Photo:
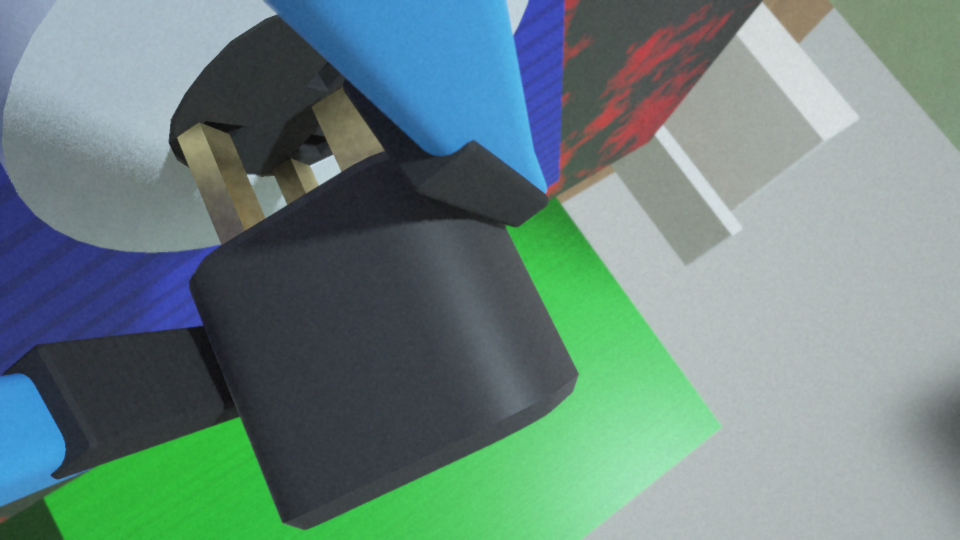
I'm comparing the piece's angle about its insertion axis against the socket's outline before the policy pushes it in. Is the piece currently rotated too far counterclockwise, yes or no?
No.

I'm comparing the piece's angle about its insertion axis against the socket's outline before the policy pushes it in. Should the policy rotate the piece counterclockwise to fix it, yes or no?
Yes.

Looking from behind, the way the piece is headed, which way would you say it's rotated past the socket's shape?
Clockwise.

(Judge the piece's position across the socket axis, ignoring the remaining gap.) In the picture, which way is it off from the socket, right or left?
left

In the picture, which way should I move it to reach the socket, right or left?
right

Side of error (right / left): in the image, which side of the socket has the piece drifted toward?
Left

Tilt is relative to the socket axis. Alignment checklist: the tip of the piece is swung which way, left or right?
right

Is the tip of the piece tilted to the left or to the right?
The tip is tilted to the right.

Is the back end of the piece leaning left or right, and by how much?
Left, 8°
